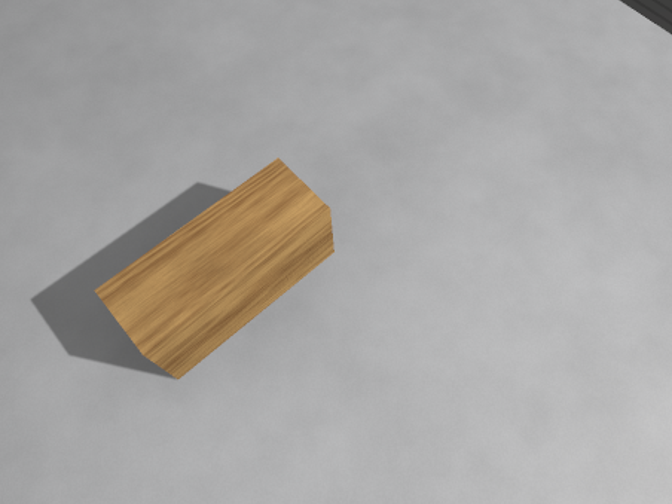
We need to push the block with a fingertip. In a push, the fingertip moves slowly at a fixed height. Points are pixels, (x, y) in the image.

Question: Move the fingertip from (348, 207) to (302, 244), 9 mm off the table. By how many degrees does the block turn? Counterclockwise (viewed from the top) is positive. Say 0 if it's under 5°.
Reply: 0
